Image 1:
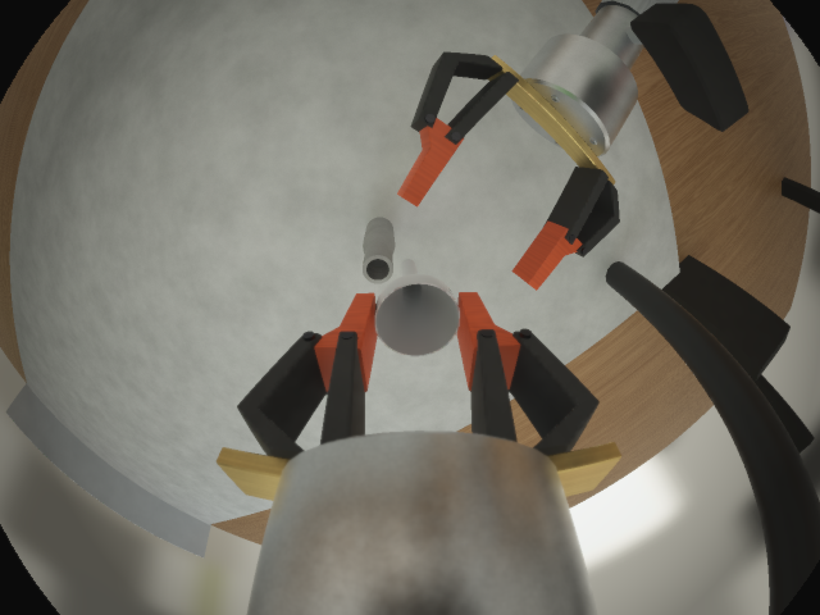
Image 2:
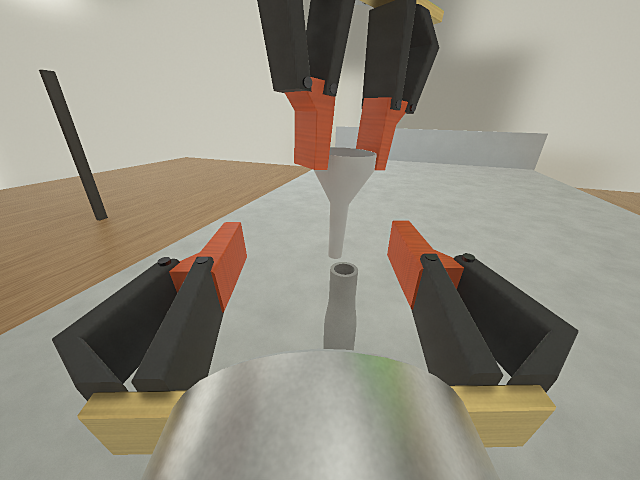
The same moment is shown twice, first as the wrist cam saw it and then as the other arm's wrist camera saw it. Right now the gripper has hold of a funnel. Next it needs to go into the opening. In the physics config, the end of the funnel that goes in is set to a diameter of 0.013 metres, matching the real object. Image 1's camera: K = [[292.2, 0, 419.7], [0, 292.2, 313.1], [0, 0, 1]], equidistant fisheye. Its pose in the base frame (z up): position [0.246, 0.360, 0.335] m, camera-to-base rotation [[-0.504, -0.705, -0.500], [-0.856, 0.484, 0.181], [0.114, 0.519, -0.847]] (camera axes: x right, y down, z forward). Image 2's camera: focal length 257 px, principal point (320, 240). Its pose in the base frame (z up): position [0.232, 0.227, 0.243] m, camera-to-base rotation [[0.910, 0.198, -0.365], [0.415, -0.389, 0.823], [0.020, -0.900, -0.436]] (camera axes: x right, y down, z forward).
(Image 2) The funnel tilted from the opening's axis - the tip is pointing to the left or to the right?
left

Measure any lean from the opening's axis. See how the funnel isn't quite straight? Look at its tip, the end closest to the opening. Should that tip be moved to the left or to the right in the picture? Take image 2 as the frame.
Right

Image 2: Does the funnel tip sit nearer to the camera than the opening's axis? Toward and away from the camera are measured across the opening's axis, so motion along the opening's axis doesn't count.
yes

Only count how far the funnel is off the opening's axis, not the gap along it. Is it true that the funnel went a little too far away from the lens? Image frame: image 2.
No

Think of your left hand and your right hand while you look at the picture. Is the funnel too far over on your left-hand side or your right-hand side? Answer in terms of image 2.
It's too far over on the left-hand side.

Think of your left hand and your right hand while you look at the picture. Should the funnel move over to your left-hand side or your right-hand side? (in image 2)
It should move over to the right-hand side.
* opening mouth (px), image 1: (377, 269)
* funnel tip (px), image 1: (408, 265)
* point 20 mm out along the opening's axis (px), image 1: (377, 280)
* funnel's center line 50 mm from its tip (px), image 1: (413, 297)
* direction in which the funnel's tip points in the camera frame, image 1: [-0.10, -0.49, 0.87]
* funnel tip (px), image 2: (334, 255)
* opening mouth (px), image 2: (344, 269)
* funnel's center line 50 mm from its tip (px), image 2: (340, 191)
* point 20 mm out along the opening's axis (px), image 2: (345, 249)
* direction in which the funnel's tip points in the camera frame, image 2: [-0.05, 0.89, 0.45]
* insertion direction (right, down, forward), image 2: [-0.02, 0.90, 0.44]
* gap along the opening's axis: 0.0267 m
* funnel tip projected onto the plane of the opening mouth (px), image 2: (333, 284)
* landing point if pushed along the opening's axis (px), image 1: (405, 253)
